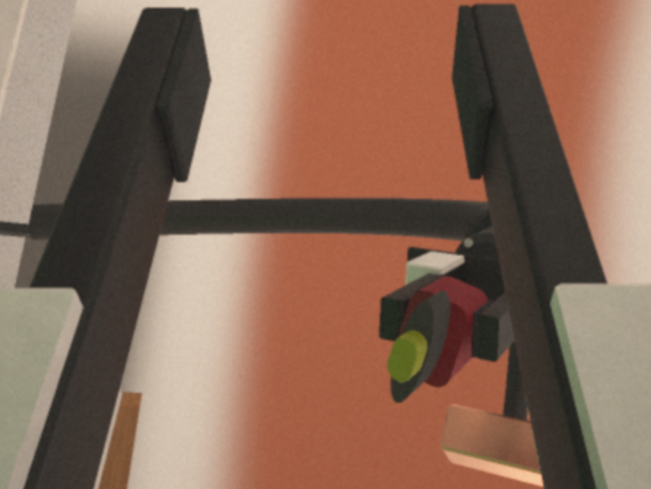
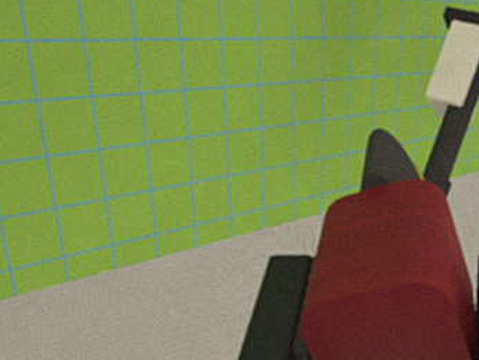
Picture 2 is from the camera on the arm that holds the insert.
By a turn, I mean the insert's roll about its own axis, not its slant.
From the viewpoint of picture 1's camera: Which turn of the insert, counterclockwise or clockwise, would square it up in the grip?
Counterclockwise
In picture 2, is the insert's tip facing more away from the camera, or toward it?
Away
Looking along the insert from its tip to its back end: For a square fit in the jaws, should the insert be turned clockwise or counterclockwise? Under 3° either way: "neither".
Counterclockwise
